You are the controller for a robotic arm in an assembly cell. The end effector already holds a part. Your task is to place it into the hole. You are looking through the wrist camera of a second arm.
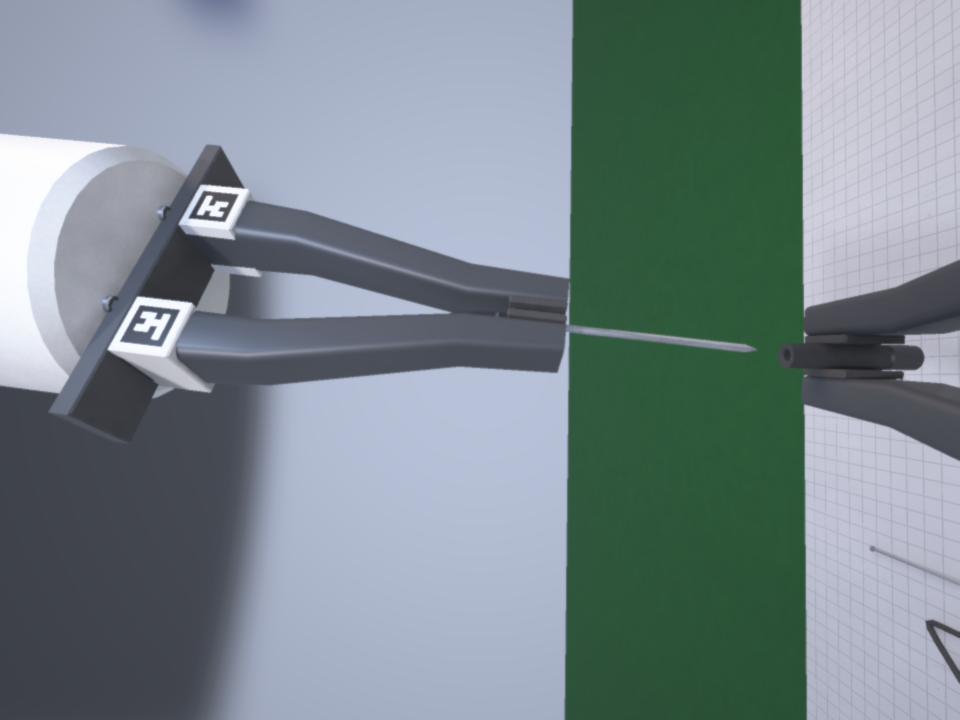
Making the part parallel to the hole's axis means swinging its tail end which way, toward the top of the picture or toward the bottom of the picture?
Down
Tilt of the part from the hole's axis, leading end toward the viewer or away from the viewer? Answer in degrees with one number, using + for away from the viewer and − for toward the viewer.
-3
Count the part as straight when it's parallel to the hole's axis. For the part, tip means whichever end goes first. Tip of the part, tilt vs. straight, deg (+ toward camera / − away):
3°
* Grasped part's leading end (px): (756, 349)
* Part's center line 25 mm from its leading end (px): (669, 339)
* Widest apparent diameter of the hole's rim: 11 px
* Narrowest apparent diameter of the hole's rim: 7 px
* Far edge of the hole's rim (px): (782, 355)
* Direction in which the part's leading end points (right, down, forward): [0.99, 0.12, -0.07]
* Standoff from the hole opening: 9 mm
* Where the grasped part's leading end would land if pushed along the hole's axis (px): (786, 350)
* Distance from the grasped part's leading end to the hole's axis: 2 mm
